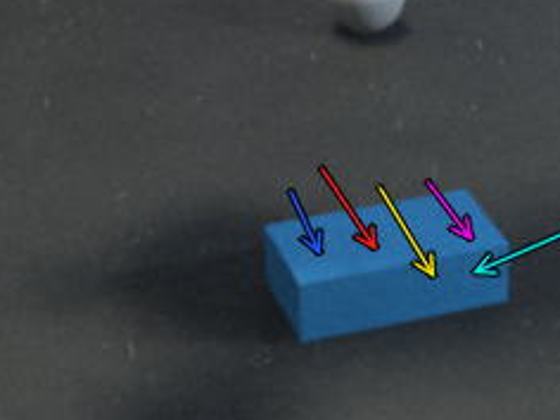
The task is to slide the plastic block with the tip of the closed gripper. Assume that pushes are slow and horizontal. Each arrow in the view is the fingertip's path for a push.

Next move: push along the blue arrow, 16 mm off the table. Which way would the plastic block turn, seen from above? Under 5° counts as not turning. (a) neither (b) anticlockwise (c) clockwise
b
